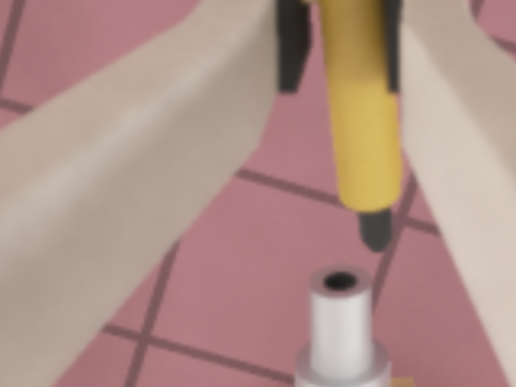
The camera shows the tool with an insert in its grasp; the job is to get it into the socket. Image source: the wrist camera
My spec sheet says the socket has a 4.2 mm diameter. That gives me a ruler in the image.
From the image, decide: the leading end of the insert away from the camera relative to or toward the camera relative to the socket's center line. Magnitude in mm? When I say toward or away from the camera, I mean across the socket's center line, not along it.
6 mm toward

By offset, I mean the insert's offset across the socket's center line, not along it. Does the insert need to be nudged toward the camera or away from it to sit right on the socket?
Away from it

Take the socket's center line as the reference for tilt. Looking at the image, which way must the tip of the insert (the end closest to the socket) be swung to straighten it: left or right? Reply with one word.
left

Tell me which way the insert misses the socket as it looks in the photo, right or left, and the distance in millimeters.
Right, 5 millimeters

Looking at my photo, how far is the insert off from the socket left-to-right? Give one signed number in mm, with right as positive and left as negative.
+5 mm

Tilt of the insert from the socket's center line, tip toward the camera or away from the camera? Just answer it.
away

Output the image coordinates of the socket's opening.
[340, 281]

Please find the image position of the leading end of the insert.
[377, 246]

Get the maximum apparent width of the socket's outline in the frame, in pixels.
35

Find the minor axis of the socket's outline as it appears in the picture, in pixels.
19

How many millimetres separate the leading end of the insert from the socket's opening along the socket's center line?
8 mm

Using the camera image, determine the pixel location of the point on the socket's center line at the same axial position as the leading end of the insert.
[339, 223]

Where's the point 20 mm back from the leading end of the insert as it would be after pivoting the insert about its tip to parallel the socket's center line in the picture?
[375, 86]

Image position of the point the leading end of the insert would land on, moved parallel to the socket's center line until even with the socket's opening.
[378, 306]
